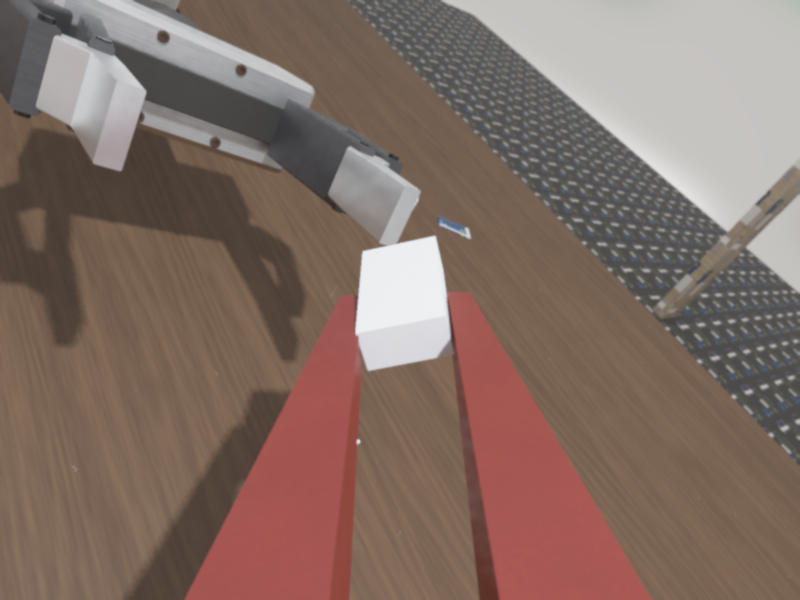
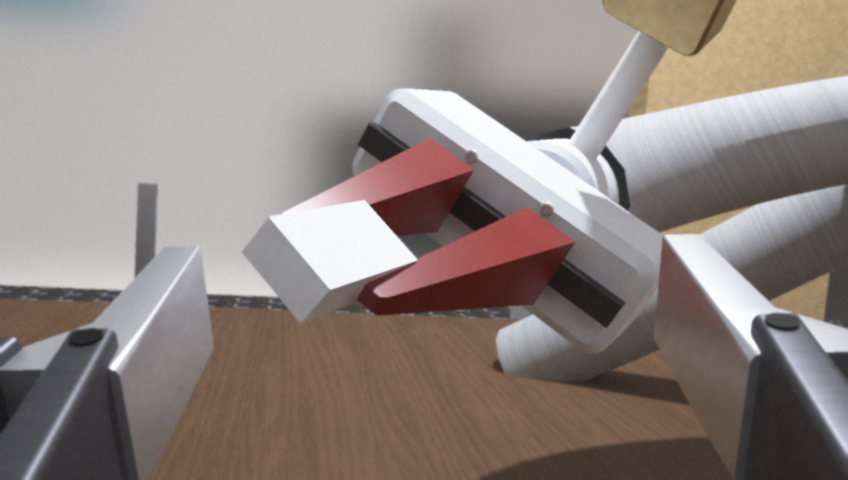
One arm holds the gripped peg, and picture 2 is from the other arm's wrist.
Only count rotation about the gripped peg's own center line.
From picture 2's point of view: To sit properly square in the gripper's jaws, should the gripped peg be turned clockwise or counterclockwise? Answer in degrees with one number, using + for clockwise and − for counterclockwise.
-11.5

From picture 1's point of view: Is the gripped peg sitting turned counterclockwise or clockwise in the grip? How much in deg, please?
11.5° counterclockwise
